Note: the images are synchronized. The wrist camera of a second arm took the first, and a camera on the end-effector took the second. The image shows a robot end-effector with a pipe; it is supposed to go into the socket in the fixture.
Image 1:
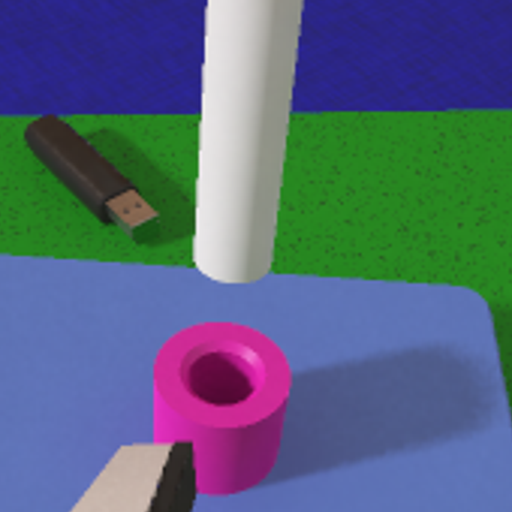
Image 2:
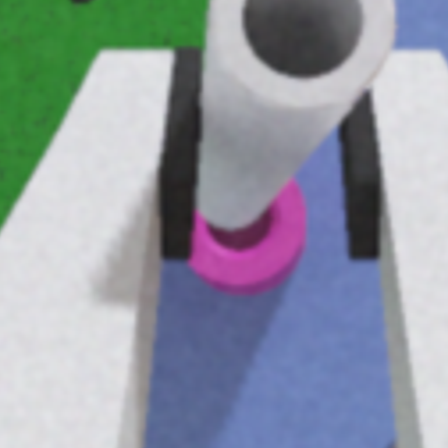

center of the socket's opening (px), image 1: [223, 372]
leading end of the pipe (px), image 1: [233, 259]
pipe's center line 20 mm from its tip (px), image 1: [243, 138]
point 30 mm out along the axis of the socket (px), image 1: [235, 240]
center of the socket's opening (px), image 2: [238, 216]
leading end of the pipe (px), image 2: [230, 191]
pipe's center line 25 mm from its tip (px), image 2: [236, 177]
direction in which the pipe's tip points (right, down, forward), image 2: [-0.06, 0.19, 0.98]
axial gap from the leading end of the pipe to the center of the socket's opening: 26 mm
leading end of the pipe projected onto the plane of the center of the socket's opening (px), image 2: [239, 216]
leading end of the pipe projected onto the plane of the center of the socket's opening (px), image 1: [222, 372]
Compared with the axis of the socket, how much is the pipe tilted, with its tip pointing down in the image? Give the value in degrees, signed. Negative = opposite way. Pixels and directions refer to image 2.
-5
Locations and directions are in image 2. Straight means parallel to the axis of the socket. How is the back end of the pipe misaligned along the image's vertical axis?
Tilted down
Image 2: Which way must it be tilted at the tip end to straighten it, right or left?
right
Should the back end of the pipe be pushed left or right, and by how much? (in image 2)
Left, 5°
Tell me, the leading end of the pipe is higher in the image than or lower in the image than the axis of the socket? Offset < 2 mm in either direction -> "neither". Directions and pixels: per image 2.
neither
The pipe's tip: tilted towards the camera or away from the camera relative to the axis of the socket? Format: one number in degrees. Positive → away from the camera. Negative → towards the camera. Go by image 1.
-7
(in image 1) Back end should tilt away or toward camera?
toward
